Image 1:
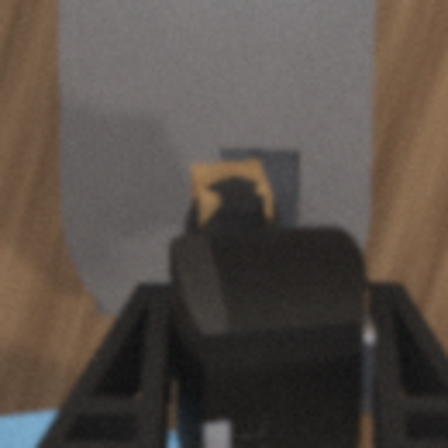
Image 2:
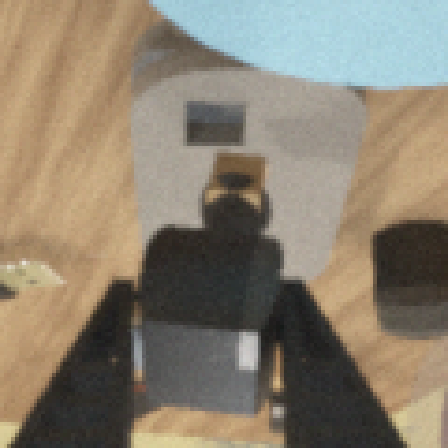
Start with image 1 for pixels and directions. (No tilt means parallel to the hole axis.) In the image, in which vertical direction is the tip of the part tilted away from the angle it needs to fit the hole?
Up

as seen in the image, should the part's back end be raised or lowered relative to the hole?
it should be raised.

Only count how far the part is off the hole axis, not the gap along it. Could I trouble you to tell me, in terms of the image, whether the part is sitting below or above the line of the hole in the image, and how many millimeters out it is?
Above, 1 mm

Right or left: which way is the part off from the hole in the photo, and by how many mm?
Left, 4 mm

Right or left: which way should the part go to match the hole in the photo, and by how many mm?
Right, 4 mm

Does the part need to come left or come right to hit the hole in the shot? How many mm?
Right, 4 mm

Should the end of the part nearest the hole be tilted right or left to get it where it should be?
right

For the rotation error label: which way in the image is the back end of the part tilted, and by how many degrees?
Right, 9°
